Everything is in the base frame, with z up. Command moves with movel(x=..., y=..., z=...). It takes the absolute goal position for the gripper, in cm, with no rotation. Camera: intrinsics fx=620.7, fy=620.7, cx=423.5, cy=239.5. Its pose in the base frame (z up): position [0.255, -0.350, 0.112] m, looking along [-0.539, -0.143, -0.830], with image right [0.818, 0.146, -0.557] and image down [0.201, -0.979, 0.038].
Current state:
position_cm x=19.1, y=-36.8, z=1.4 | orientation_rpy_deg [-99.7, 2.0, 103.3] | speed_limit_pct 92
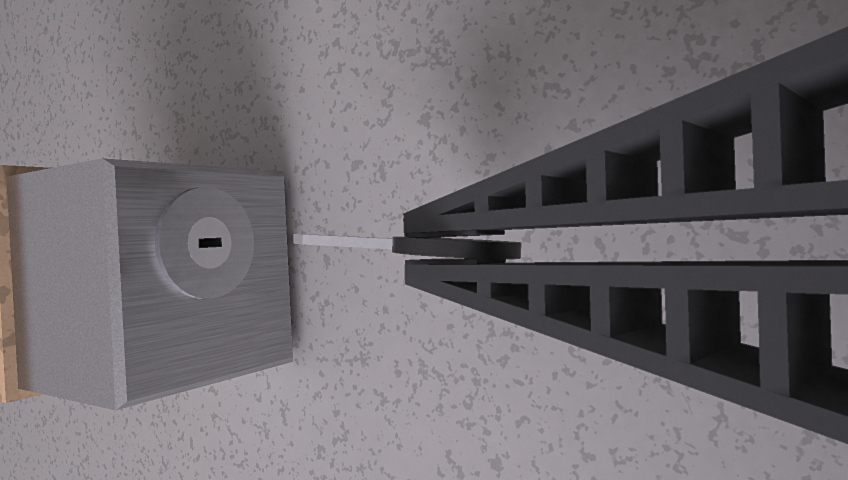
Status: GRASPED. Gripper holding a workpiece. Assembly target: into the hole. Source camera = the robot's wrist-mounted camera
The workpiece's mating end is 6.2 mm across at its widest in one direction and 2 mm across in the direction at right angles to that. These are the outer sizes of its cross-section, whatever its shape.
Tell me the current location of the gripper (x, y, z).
x=19.1, y=-36.8, z=1.4
